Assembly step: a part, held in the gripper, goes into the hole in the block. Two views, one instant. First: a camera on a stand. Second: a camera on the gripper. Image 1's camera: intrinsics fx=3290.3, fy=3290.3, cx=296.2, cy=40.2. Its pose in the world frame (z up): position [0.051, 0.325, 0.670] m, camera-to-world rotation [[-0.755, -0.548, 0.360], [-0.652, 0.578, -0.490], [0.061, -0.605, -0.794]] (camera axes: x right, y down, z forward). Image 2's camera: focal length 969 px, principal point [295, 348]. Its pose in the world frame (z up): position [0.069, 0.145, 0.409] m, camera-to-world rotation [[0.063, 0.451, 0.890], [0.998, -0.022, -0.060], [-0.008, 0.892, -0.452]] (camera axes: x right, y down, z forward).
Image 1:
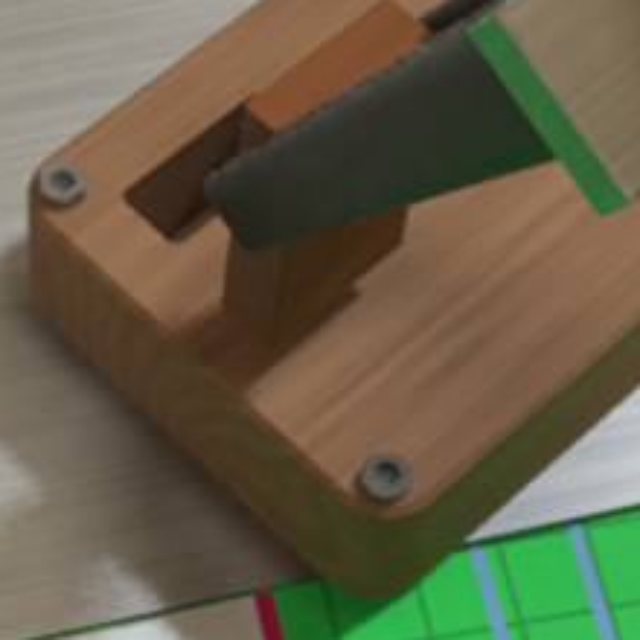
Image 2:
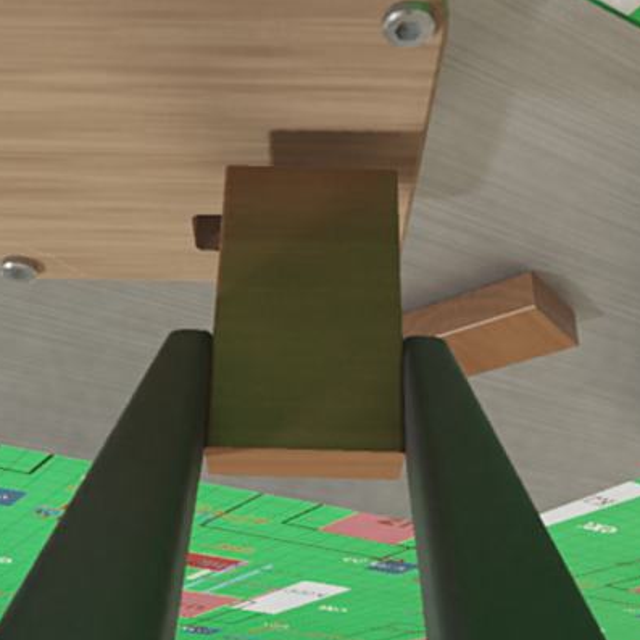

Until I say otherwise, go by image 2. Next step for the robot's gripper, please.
Shift the part 6.2 mm to the left and 23.0 mm away from the viewer. Then push it straight in.
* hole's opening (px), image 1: [217, 167]
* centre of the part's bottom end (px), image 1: [312, 271]
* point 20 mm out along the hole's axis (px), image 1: [224, 75]
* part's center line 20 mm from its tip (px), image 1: [327, 180]
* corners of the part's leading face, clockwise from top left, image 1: [218, 302], [352, 196], [404, 242], [271, 350]
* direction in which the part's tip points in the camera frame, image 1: [-0.09, 0.61, 0.79]
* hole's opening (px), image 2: [270, 234]
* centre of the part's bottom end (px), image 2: [311, 188]
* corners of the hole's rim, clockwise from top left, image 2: [190, 214], [348, 216], [344, 252], [195, 250]
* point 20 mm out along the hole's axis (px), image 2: [267, 341]
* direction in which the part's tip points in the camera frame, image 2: [0.03, -0.88, 0.47]
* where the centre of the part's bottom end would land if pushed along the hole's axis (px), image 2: [311, 146]
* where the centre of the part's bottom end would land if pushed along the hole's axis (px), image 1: [308, 304]
